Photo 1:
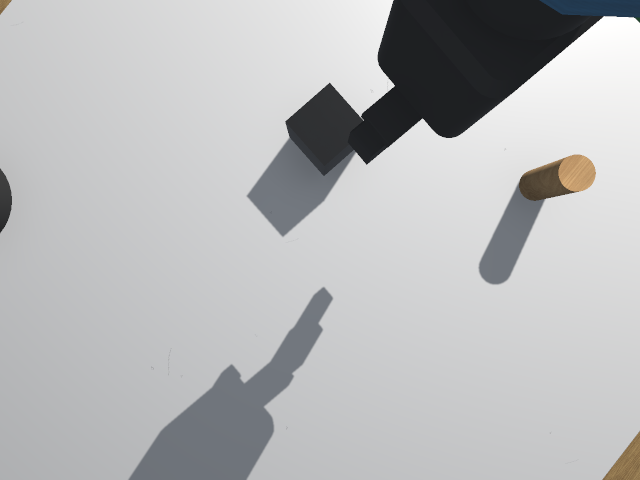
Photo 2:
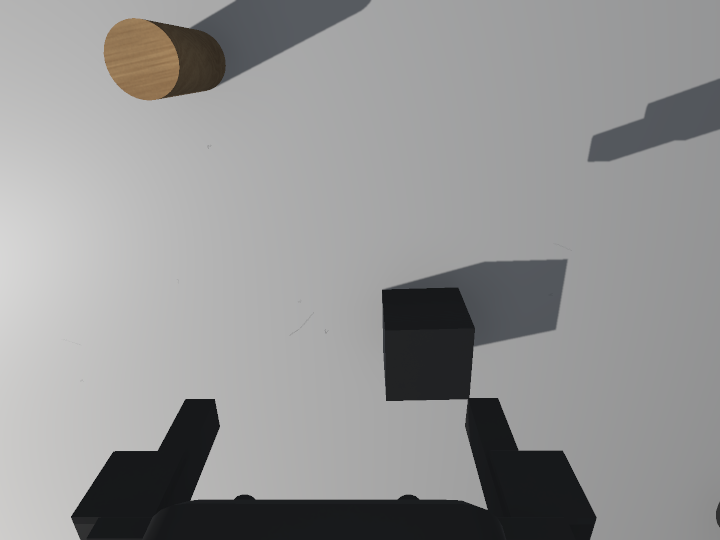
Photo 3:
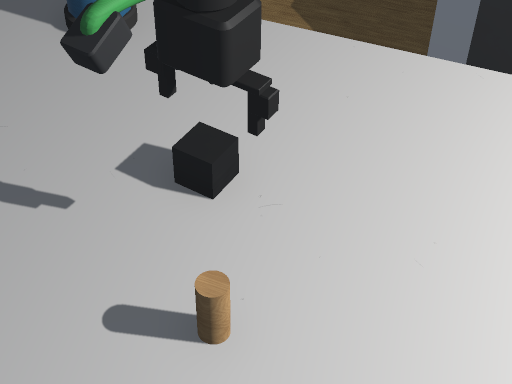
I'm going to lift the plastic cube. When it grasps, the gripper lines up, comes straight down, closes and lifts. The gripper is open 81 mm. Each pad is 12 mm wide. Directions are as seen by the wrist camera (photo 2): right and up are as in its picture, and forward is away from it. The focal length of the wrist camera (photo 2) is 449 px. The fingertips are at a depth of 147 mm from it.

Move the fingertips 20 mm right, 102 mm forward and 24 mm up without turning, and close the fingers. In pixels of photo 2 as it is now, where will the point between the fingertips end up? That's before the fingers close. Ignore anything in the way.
(385, 309)

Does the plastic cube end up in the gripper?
No

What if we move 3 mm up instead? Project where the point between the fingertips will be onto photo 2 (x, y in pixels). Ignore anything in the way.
(341, 402)

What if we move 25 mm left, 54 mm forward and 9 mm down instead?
(290, 392)

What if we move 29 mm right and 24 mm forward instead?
(419, 390)

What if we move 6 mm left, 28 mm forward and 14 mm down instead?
(327, 424)

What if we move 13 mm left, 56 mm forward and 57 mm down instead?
(318, 498)

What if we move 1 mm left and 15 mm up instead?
(339, 365)

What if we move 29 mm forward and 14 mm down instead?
(344, 422)

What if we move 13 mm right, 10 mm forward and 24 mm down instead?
(378, 469)
